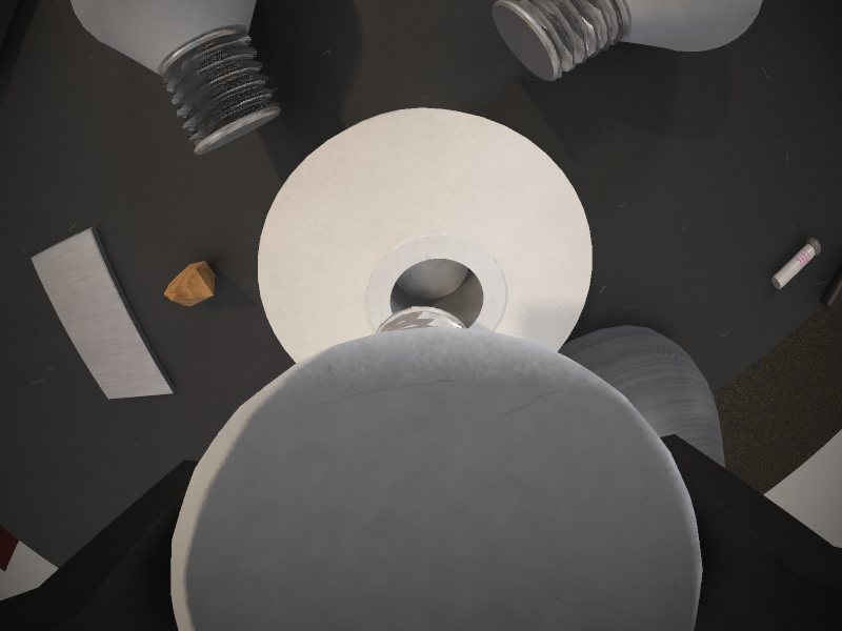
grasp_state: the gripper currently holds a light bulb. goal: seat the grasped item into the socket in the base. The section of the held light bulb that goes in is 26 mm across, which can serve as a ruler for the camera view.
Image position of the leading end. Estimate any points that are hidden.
[422, 354]
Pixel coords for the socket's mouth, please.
[437, 301]
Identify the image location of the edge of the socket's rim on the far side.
[442, 339]
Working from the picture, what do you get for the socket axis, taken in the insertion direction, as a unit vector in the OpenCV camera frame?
[-0.06, -0.52, 0.85]
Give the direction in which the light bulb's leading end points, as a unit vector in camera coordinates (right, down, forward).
[-0.02, -0.34, 0.94]
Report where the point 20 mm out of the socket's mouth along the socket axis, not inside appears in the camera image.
[444, 342]
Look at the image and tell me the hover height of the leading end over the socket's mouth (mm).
22 mm
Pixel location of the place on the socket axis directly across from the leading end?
[445, 346]
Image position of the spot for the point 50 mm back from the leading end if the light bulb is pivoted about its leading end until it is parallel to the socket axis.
[442, 551]
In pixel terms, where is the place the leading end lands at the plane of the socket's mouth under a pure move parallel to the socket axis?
[418, 308]
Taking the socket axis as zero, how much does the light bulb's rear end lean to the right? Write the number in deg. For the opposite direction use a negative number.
-0.3
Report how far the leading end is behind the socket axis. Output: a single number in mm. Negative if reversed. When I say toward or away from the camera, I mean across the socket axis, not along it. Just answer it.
1
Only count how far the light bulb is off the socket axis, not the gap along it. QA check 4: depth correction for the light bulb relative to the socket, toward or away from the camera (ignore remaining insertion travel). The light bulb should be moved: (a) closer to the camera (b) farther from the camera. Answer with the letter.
a
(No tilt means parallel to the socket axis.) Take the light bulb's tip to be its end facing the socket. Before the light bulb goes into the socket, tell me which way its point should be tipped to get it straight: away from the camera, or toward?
Toward
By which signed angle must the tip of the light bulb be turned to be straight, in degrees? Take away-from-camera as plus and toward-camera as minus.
-11.9°
